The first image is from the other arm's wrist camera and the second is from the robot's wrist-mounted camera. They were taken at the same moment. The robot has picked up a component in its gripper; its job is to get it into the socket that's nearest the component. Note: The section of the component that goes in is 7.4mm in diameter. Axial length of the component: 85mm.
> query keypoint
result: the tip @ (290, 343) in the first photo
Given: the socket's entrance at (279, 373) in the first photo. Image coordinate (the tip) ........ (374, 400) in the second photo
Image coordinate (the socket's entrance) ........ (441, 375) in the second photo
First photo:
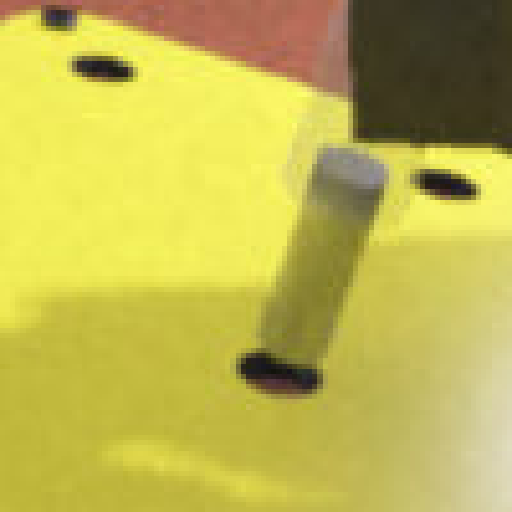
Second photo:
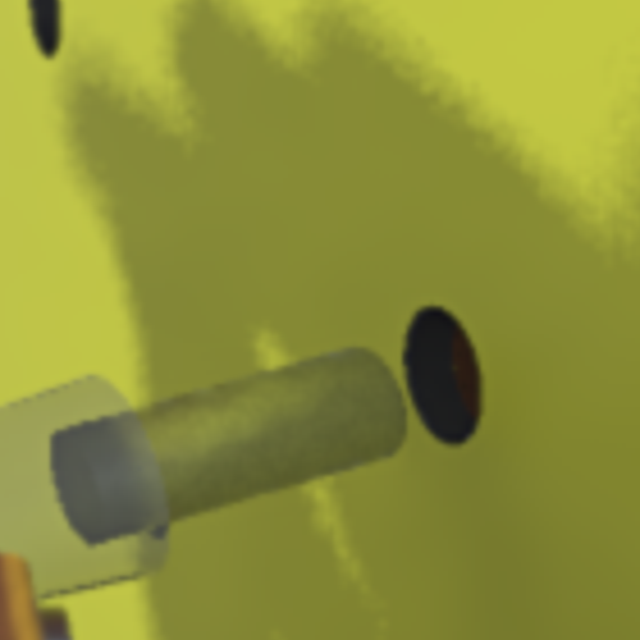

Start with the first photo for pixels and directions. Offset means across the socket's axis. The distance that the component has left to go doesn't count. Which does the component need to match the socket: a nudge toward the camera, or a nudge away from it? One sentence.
It needs a nudge away from the camera.
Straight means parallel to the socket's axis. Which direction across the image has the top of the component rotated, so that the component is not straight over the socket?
Right
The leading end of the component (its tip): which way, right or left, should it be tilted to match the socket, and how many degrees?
Right, 7°
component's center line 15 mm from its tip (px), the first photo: (334, 220)
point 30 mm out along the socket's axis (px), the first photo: (334, 109)
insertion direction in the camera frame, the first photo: [-0.10, 0.87, 0.48]
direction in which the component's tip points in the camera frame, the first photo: [-0.20, 0.83, 0.52]
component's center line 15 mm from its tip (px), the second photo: (166, 461)
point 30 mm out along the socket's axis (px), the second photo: (1, 442)
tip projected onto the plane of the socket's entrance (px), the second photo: (436, 391)
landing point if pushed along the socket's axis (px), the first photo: (282, 380)
